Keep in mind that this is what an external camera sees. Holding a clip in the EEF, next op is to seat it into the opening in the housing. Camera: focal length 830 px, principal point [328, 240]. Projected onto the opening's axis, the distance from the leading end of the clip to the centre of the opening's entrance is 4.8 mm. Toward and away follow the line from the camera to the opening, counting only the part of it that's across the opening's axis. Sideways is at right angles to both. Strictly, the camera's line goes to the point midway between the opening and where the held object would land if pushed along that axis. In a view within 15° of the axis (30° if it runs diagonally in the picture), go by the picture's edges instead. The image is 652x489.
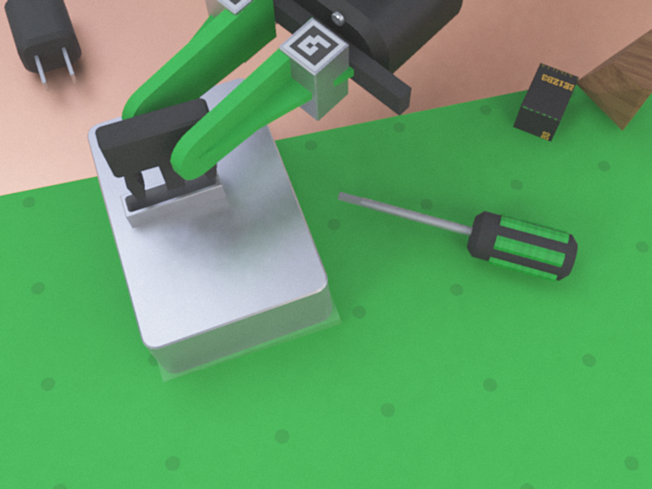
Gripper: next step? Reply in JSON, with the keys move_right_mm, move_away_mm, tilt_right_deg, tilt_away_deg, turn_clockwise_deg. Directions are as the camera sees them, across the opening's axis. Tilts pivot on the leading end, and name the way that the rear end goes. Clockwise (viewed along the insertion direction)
{"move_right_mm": -2.9, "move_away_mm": 0.3, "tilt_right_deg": -2, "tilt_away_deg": 2, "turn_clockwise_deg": -1}

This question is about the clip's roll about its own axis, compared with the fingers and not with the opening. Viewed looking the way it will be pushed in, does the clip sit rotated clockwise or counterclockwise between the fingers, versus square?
clockwise

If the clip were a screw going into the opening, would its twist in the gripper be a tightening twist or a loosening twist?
It would be a tightening twist of 28 degrees.

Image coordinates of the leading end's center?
[175, 181]

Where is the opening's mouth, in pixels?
[170, 190]

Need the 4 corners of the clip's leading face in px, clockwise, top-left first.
[133, 186], [212, 162], [217, 176], [137, 200]

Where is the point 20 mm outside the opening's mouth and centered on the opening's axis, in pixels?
[158, 163]

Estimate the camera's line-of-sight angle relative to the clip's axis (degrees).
31°

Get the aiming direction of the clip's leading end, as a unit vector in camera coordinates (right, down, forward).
[0.02, 0.41, 0.91]

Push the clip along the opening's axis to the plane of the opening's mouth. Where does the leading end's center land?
[178, 187]
